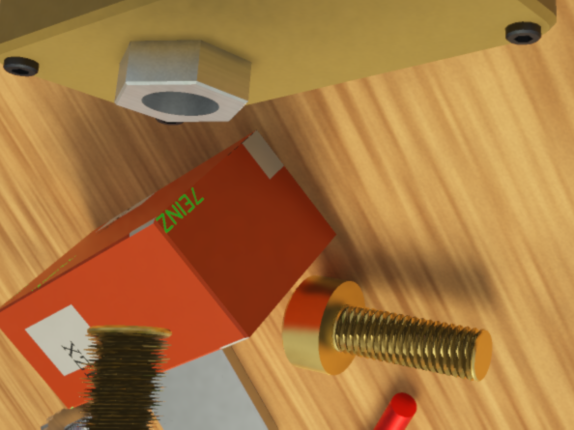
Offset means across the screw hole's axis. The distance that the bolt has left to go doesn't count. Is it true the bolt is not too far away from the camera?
Yes

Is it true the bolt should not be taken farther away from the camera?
No

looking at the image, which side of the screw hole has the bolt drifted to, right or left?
left

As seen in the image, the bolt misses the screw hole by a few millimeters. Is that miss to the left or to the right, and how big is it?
To the left, 3.7 mm

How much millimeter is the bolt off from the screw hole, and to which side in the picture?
3.7 mm to the left
